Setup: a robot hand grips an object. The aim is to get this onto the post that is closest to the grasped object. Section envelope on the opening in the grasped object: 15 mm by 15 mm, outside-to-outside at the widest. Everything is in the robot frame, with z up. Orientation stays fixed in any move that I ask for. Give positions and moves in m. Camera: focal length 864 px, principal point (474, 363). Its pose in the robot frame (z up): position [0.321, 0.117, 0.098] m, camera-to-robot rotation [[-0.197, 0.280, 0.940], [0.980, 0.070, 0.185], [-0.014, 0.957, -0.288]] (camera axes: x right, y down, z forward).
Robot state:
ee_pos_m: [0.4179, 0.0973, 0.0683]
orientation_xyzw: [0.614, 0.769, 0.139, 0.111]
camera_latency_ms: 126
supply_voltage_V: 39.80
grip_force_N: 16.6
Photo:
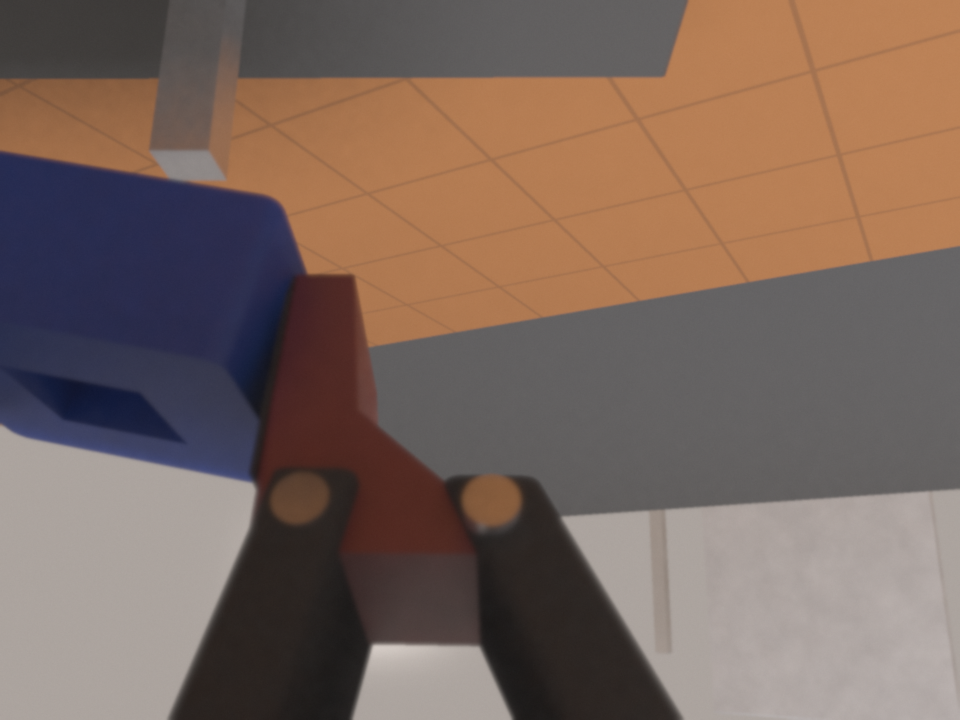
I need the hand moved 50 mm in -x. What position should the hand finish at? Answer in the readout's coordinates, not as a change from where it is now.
[0.3679, 0.0973, 0.0683]
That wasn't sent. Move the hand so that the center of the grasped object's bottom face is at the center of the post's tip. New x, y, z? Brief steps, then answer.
Now at [0.4179, 0.0973, 0.0683]
Move by [0.0035, 0.0016, -0.0154]
x: 0.4179 + 0.0035 = 0.4214
y: 0.0973 + 0.0016 = 0.0989
z: 0.0683 - 0.0154 = 0.0529
Answer: [0.4214, 0.0989, 0.0529]
